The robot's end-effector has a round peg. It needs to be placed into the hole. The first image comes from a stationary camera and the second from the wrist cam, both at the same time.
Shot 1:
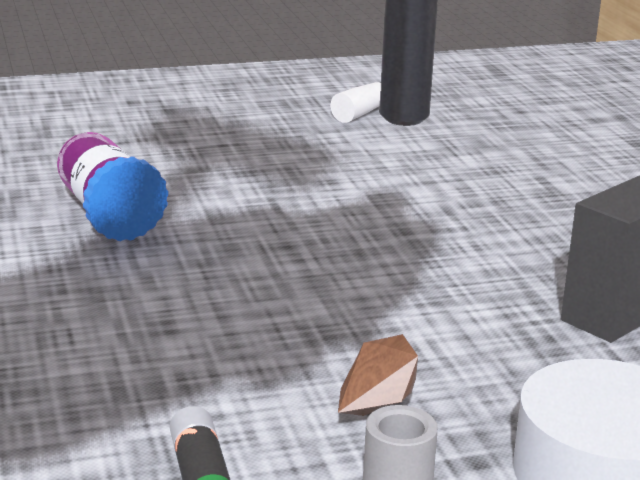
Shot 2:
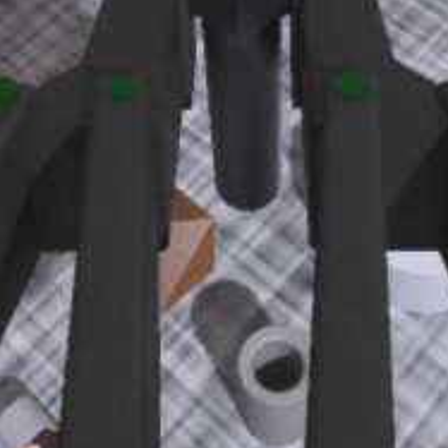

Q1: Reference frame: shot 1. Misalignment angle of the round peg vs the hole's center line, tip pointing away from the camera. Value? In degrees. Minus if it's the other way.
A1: 0

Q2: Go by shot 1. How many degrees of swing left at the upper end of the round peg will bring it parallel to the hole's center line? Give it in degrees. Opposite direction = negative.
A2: 0

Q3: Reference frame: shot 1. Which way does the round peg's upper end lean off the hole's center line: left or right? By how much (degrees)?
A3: 0°
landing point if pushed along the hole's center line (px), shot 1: (385, 416)
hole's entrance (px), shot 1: (401, 424)
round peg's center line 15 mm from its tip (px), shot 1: (407, 62)
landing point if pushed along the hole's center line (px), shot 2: (255, 362)
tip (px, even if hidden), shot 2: (248, 185)
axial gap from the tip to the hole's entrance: 89.0 mm
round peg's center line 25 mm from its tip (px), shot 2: (245, 114)

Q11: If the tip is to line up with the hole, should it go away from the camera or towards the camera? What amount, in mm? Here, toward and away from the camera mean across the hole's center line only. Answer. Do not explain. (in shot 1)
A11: 2.9 mm towards

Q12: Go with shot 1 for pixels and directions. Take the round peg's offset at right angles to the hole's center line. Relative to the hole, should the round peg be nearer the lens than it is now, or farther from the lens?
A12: Nearer
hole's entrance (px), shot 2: (277, 363)
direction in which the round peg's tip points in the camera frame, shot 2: [0.03, 0.67, 0.75]
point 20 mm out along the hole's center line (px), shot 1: (406, 362)
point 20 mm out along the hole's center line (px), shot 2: (277, 331)
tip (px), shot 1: (404, 119)
